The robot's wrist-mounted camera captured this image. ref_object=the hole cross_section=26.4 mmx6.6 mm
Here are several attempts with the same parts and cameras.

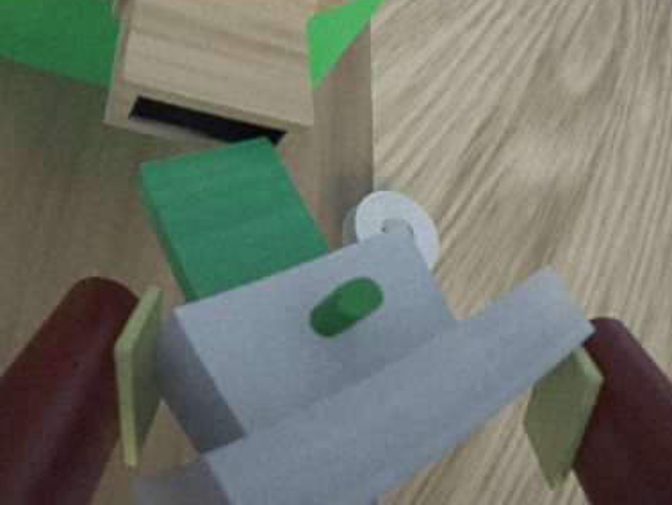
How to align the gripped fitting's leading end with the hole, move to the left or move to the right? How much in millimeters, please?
0.9 mm right
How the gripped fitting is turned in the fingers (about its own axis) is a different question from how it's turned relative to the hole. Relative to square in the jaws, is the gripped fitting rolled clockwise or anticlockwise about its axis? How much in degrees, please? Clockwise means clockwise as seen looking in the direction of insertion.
23 degrees clockwise
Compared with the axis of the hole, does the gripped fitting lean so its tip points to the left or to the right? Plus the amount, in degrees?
25 degrees left
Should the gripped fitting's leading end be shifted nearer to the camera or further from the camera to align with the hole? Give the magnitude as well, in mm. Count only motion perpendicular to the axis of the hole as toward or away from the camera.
2.2 mm nearer

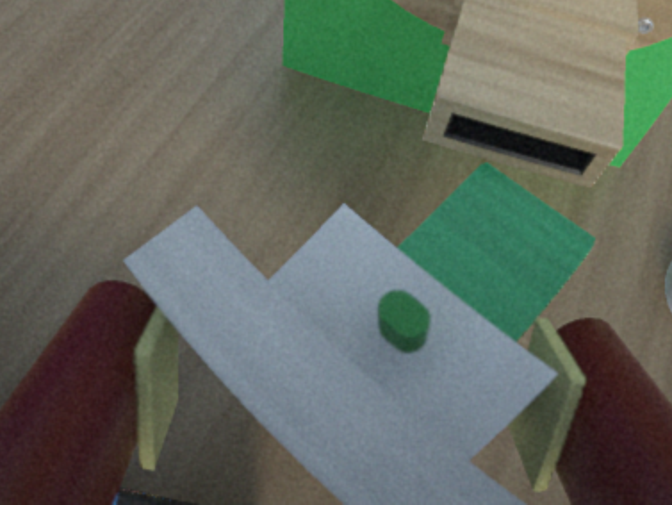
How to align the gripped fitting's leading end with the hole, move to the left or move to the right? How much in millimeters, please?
5.2 mm left
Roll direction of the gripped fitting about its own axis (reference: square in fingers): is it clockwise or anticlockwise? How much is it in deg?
12 degrees anticlockwise
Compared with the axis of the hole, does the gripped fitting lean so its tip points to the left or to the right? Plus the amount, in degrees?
27 degrees right
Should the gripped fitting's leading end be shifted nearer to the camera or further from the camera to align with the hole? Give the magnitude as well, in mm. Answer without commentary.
4.8 mm nearer

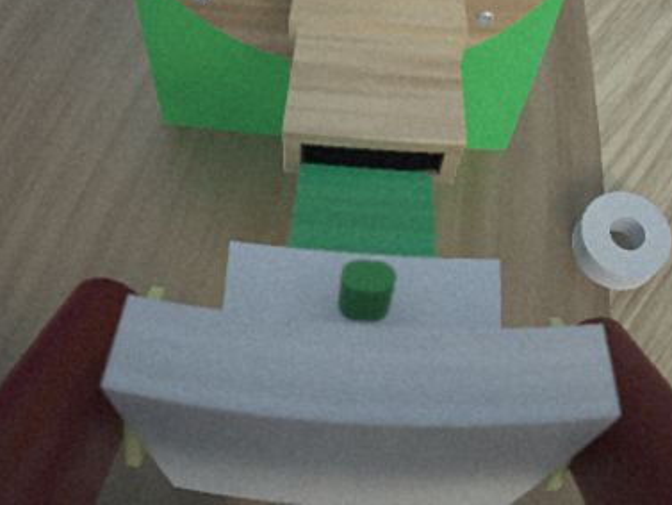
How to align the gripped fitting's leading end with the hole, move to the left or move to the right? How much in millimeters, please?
1.2 mm right
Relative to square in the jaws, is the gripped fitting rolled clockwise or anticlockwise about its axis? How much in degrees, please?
3 degrees anticlockwise
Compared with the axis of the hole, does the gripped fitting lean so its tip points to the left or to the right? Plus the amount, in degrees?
0 degrees
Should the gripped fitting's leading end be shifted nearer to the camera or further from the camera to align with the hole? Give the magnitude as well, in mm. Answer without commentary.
1.6 mm nearer

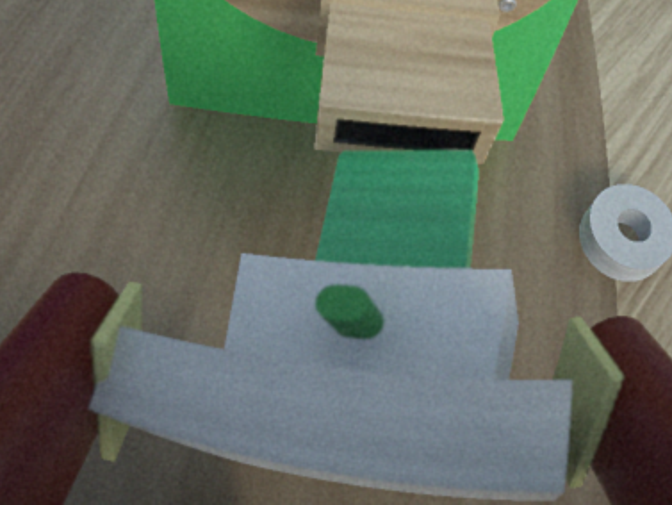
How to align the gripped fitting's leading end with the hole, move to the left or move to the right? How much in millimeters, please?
0.5 mm left
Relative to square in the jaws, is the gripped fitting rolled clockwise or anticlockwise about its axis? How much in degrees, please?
21 degrees anticlockwise
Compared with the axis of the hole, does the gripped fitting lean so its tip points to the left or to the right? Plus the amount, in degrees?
8 degrees right
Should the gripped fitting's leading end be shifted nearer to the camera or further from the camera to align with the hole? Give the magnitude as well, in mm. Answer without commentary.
1.9 mm further

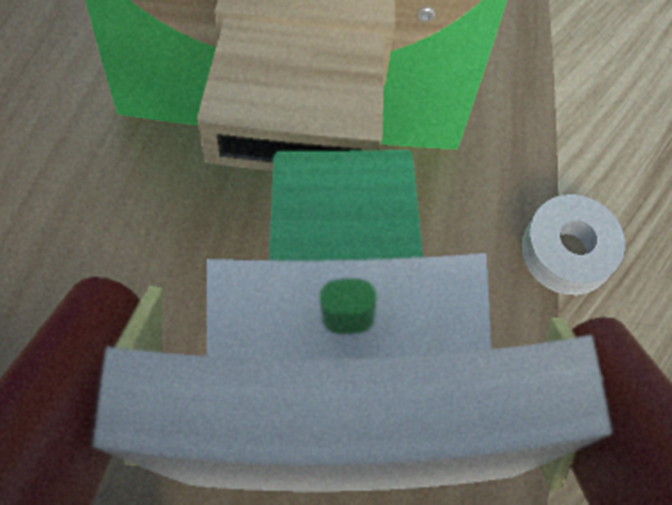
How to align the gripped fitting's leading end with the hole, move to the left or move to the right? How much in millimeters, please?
10.4 mm left
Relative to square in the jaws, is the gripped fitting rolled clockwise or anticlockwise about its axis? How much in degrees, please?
6 degrees anticlockwise
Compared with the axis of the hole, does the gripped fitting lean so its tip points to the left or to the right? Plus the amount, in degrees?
5 degrees left
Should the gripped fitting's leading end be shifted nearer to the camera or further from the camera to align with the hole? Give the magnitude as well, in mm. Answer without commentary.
3.9 mm further

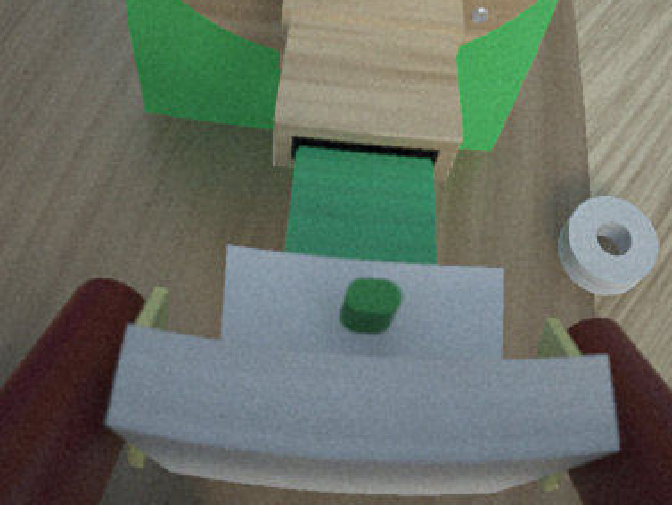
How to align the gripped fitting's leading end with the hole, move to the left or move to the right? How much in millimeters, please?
0.0 mm
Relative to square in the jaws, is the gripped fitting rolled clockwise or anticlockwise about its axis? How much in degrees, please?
0 degrees
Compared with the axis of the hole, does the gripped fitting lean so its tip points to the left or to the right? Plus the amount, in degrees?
0 degrees
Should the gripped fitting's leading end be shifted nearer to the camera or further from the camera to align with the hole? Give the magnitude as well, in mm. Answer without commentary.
0.0 mm

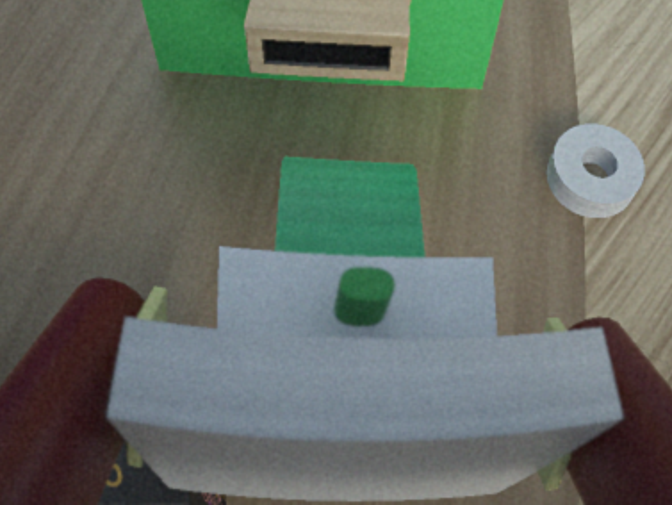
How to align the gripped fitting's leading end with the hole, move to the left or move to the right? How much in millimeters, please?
6.3 mm left
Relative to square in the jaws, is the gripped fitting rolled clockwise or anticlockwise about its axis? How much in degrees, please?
0 degrees
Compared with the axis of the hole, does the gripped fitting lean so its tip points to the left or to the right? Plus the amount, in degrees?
3 degrees left
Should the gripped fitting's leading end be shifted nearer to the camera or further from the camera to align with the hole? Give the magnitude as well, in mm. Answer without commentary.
2.8 mm nearer

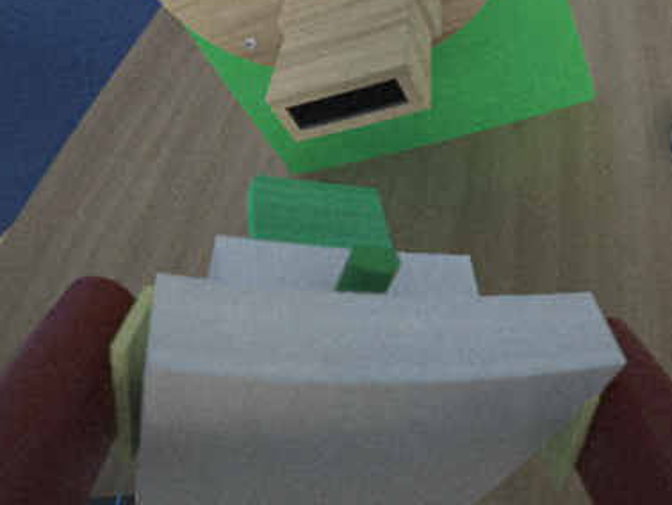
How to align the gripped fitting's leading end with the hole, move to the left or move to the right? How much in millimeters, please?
3.7 mm right
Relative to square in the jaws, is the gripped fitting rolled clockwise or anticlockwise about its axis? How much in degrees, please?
9 degrees clockwise
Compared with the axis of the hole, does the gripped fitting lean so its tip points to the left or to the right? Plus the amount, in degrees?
13 degrees left
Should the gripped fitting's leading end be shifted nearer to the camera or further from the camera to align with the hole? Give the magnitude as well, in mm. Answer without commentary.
0.6 mm nearer
